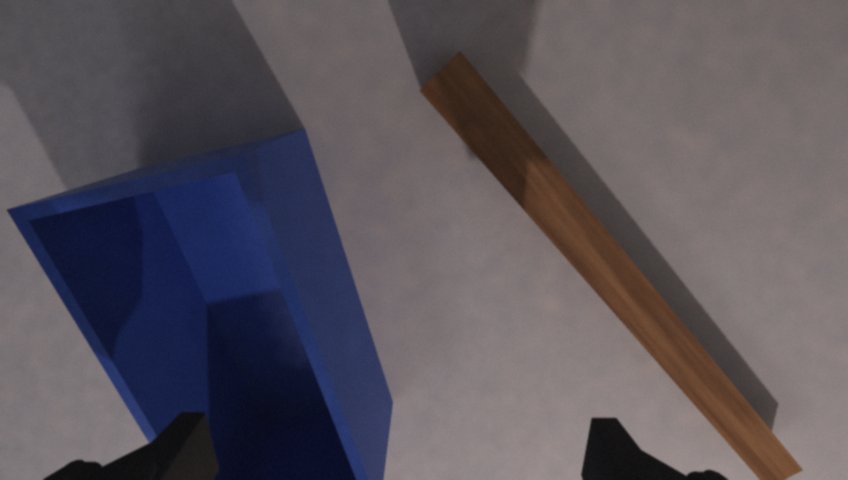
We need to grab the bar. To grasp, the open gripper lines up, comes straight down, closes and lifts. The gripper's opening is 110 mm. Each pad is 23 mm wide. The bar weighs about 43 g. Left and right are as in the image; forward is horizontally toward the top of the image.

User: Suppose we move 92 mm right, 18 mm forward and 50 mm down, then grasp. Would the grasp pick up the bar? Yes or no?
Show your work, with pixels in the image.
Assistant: Open fingertips: (501, 305) and (790, 308)
Their height above the table: 14 mm
Way in: clear.
The fingers overlap it by 5 mm from their tips.
Width at the pads: 42 mm
Once gripped, the pads press on it head-on.
Weight: about 43 g
Center of mass: (632, 300), 1 mm horizontally from the middle of where it's gripped
The pads can hold that.
Answer: Yes
